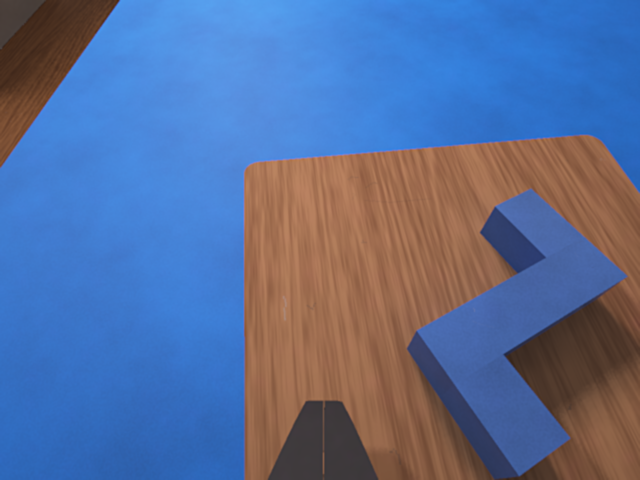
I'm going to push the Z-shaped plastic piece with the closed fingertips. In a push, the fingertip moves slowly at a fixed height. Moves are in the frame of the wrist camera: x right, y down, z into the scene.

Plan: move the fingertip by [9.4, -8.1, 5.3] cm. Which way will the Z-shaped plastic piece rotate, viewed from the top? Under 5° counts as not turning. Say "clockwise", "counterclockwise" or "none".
clockwise
